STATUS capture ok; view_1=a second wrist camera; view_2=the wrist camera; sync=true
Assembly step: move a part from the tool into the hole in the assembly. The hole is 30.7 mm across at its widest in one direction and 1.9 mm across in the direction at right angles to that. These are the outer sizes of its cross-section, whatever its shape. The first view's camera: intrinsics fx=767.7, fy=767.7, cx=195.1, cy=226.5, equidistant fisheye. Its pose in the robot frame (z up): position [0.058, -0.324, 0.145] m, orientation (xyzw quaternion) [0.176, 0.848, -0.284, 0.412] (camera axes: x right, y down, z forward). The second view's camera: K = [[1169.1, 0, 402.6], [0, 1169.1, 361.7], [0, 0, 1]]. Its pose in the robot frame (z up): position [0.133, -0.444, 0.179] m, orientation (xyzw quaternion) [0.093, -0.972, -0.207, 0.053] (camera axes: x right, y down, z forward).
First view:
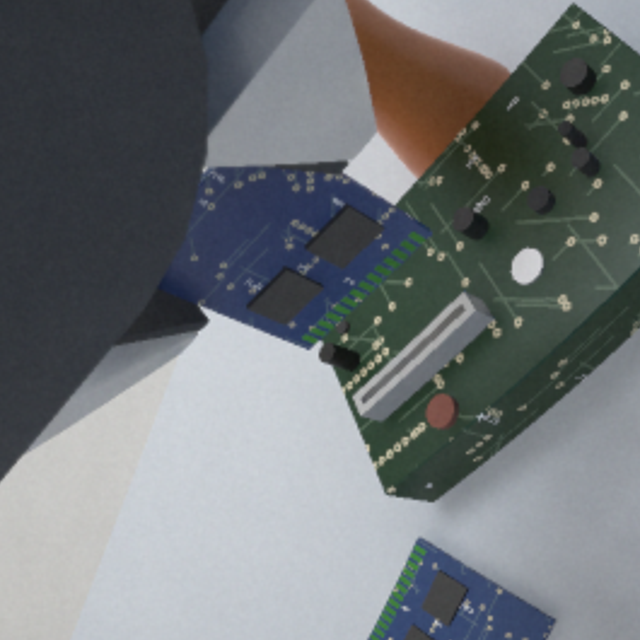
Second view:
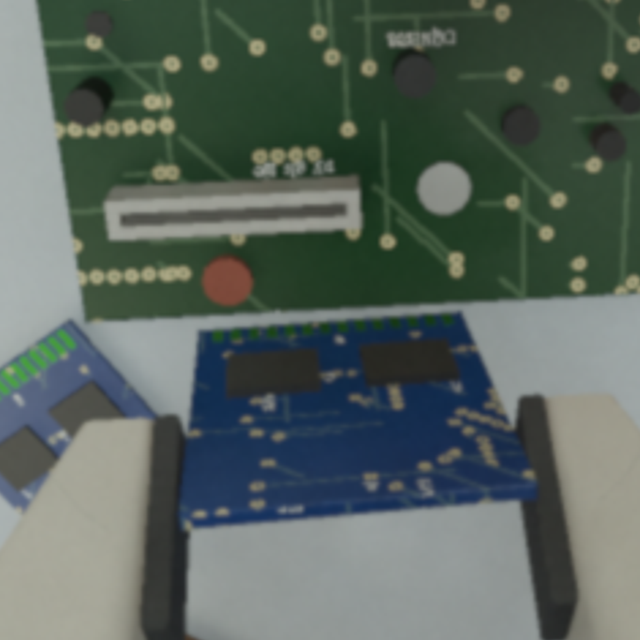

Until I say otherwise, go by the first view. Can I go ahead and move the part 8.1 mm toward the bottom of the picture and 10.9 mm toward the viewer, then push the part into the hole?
Not yet. That move goes the wrong way. Swing the part's tail end 3 deg toward the bottom of the picture, pivoting on its leading end. Shift the part 8.1 mm toward the bottom of the picture and 10.9 mm away from the viewer. Then push it straight in.
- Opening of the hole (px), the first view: (411,356)
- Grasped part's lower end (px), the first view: (368,291)
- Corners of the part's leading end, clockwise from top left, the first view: (307,344), (429,228), (433,234), (309,350)
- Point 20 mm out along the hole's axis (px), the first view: (345,331)
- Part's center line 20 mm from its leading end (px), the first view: (286,250)
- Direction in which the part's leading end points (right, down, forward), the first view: [0.77, 0.37, 0.52]
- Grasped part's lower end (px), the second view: (331,326)
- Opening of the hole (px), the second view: (234,215)
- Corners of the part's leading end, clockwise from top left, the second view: (198,329), (461,310), (461,322), (199,342)
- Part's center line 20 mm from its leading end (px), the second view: (344,402)
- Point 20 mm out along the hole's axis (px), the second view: (223,265)
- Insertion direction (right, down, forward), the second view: [-0.06, -0.41, 0.91]
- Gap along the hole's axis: 28.8 mm
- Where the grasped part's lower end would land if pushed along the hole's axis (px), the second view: (329,245)
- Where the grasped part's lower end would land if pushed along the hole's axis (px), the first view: (464,333)

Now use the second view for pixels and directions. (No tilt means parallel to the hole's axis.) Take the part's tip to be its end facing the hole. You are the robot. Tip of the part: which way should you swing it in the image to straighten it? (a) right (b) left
a
